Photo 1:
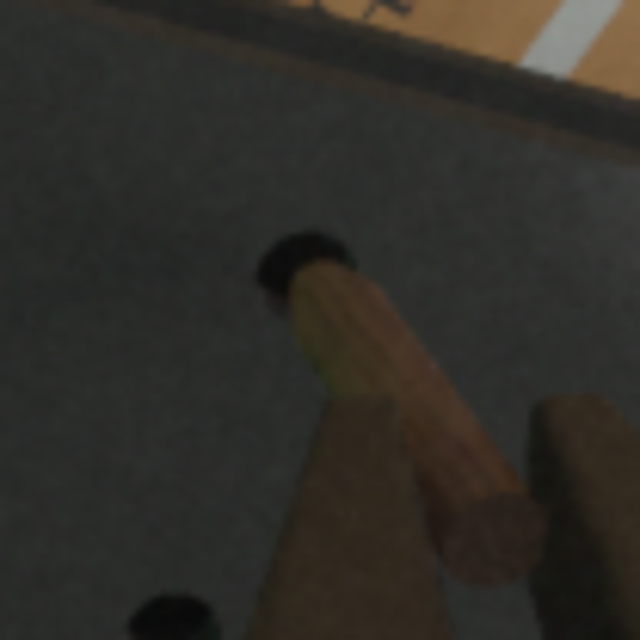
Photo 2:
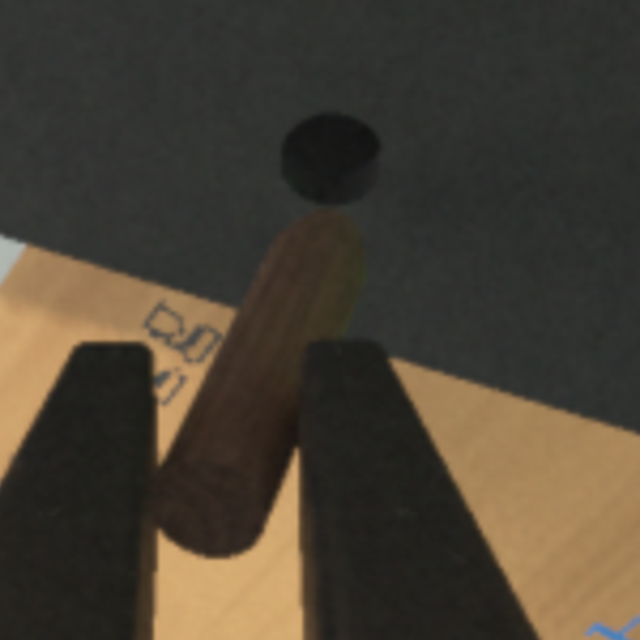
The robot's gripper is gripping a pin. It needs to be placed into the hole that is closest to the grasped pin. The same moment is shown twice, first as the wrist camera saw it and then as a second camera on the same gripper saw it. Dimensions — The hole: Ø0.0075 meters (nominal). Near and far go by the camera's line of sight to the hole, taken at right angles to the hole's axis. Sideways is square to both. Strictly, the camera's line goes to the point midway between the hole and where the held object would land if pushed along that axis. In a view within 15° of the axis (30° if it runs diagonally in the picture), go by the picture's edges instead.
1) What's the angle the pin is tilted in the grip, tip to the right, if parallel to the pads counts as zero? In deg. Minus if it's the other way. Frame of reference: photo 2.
15

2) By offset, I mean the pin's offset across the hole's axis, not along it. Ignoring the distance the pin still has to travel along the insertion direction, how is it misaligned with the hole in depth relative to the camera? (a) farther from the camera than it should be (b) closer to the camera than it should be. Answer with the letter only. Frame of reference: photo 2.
a

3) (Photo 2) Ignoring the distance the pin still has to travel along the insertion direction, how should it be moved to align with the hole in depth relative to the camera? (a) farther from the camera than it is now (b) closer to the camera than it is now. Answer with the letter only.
b

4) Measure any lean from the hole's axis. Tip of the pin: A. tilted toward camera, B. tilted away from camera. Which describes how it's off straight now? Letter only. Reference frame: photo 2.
B

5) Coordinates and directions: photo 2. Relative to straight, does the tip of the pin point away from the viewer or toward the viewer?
away
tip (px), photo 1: (319, 290)
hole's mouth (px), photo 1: (306, 278)
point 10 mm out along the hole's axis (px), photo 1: (330, 338)
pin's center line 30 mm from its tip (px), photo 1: (482, 521)
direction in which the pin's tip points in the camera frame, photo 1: [-0.25, -0.43, 0.87]
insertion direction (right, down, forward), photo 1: [-0.09, -0.38, 0.92]
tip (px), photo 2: (329, 238)
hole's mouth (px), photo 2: (331, 160)
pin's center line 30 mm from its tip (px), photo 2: (216, 487)
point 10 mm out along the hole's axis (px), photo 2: (324, 236)
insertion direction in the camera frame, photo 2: [0.09, -0.63, 0.77]
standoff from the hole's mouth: 7 mm
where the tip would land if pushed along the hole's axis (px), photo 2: (334, 187)
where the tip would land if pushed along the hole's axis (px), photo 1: (304, 250)

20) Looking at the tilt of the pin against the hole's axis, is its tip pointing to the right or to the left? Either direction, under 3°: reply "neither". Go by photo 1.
left

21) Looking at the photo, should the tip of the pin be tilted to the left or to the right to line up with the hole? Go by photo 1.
To the right.
